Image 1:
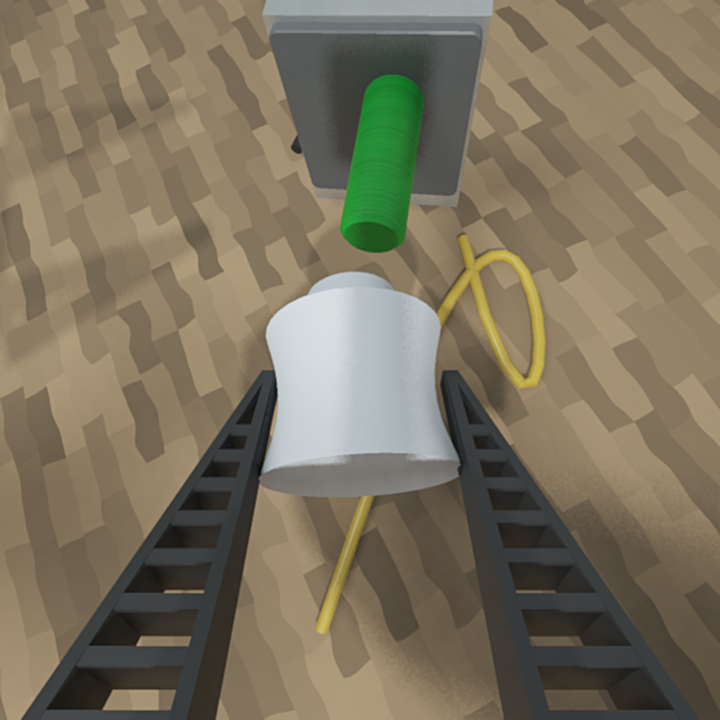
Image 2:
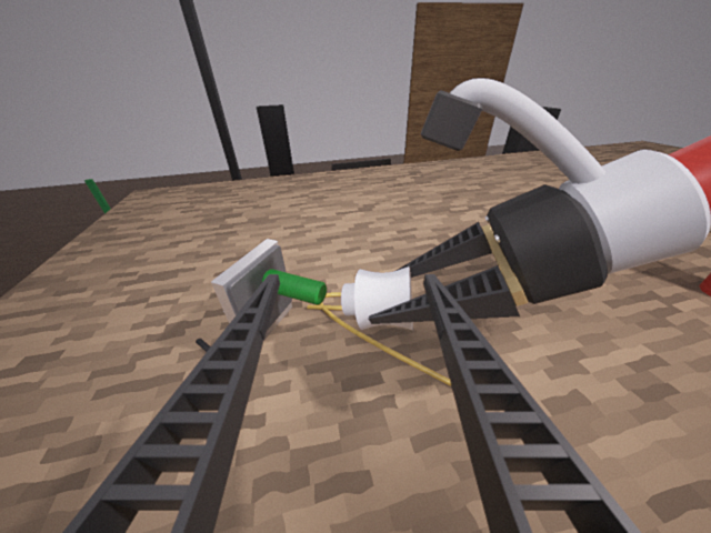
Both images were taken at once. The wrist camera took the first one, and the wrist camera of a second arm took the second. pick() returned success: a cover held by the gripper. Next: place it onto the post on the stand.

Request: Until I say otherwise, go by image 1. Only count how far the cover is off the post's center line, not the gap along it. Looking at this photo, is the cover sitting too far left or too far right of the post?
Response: It's sitting too far left.
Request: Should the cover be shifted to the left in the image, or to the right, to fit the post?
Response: It should be shifted to the right.
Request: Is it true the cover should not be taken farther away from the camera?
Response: No
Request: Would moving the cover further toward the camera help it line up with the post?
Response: No
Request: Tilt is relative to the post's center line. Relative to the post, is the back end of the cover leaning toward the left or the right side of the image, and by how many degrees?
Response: Toward the right side, 11 degrees
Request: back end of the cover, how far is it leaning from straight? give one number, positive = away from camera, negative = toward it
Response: -12°
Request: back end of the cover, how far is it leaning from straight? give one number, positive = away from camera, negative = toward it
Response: -12°
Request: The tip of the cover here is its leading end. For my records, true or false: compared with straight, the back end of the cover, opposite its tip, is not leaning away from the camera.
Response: True
